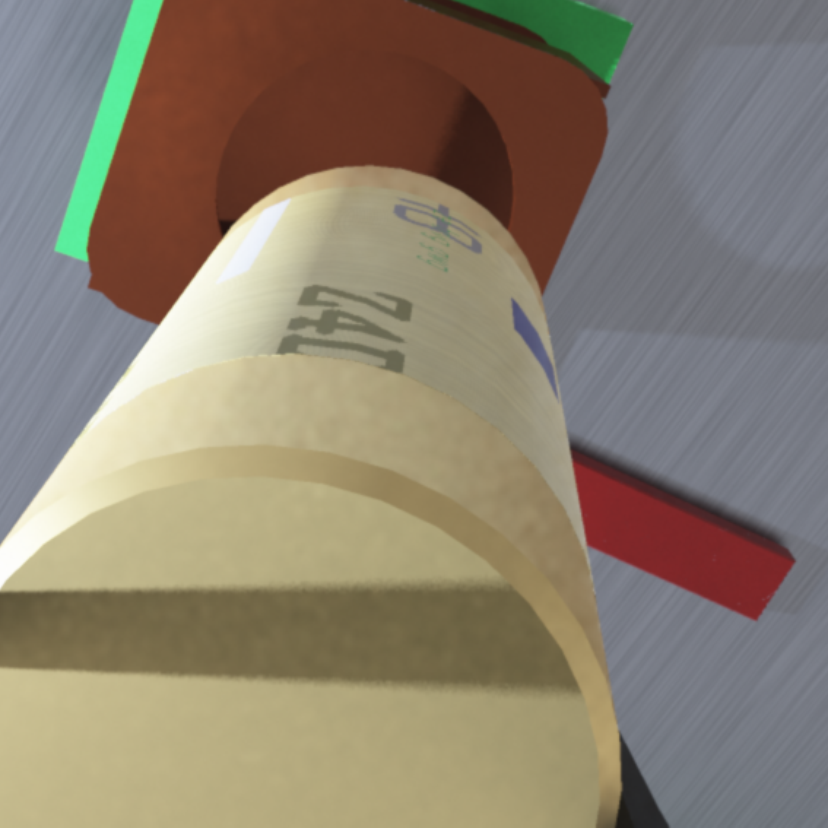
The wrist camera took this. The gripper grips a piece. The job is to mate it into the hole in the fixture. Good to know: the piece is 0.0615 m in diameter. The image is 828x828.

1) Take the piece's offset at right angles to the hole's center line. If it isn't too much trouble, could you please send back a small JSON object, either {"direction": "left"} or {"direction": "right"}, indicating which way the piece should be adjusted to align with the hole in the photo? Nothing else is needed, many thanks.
{"direction": "right"}

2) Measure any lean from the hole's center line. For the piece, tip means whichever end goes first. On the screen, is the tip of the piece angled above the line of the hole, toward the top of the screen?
No

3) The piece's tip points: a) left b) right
b

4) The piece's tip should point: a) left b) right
a

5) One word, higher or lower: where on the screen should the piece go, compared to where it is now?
higher

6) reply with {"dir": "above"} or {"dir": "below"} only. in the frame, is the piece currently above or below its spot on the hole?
{"dir": "below"}
